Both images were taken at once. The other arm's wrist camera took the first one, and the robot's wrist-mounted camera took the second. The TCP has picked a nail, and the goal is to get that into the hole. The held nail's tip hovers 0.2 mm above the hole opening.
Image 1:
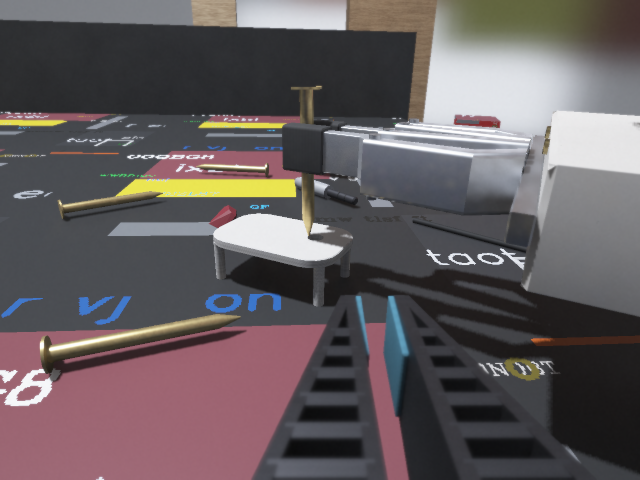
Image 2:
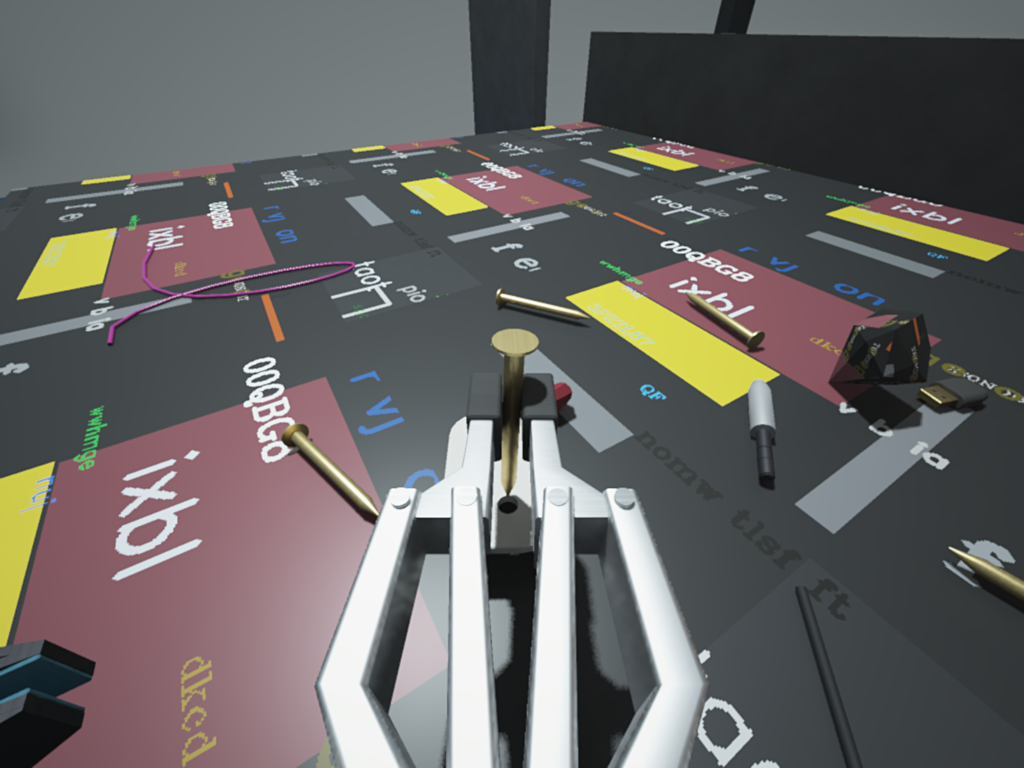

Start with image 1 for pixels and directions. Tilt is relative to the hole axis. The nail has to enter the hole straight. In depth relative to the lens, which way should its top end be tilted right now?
Toward the lens
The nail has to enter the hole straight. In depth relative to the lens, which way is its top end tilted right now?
Away from the lens
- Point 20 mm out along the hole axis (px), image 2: (507, 470)
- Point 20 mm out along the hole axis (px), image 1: (316, 198)
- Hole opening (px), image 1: (315, 237)
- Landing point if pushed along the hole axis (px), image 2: (507, 496)
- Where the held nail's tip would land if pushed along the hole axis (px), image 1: (308, 236)
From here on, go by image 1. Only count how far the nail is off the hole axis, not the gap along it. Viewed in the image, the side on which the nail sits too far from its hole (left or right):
Left
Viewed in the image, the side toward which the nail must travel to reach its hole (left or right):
Right
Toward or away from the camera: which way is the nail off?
Away from the camera
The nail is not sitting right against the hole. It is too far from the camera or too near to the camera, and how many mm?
Too far from the camera, by 2 mm.
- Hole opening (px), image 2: (507, 504)
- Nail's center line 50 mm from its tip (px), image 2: (512, 393)
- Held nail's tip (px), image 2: (507, 495)
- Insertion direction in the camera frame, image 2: [0.00, 0.76, 0.65]
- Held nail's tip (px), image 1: (308, 235)
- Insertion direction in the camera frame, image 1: [-0.02, 0.92, 0.39]
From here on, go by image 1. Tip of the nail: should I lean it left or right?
Left.
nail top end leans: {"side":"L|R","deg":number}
{"side":"L","deg":2}
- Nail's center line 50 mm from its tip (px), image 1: (307, 131)
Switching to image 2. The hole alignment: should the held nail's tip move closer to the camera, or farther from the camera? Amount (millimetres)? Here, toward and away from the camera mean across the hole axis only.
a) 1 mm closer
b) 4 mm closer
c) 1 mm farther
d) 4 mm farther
b
